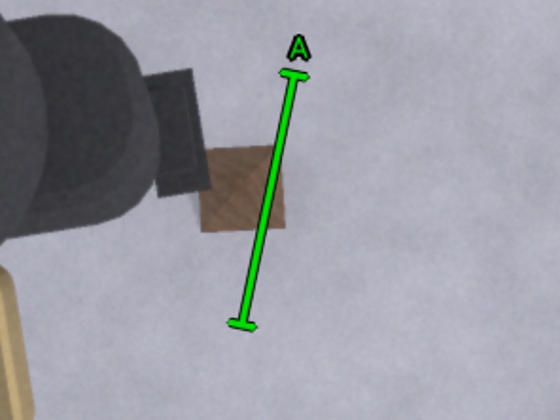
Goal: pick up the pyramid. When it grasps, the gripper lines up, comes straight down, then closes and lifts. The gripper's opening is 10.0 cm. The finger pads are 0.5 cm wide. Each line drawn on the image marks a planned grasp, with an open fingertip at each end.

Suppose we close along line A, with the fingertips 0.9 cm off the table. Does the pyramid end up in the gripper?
No.
